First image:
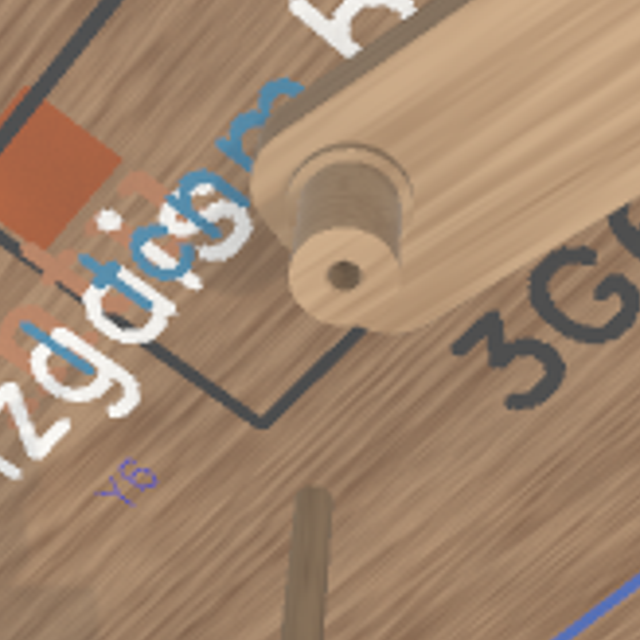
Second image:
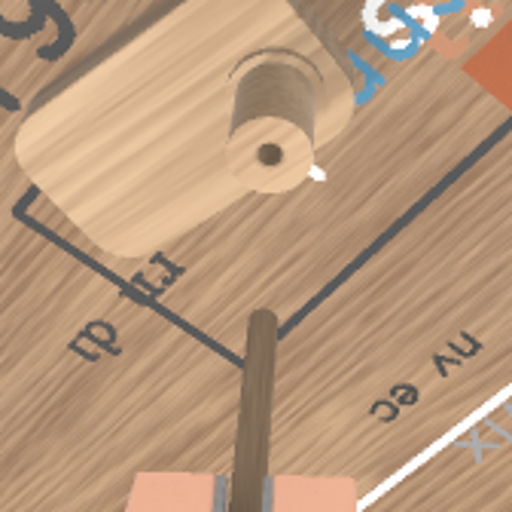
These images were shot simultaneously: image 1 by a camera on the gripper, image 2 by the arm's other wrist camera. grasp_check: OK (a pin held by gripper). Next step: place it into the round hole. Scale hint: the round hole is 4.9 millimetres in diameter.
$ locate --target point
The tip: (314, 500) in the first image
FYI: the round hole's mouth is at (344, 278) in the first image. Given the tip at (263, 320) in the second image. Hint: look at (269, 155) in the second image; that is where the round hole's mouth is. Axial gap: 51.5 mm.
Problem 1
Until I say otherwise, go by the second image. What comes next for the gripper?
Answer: Move the pin 1.5 mm to the left and 1.7 mm away from the viewer. Then guide it straight in.
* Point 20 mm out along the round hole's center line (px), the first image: (338, 349)
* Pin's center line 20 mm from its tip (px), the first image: (304, 614)
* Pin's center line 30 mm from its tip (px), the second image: (250, 465)
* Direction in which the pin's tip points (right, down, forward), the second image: [0.04, -0.56, 0.83]
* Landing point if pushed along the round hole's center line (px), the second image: (278, 148)
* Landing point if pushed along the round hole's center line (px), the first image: (333, 287)
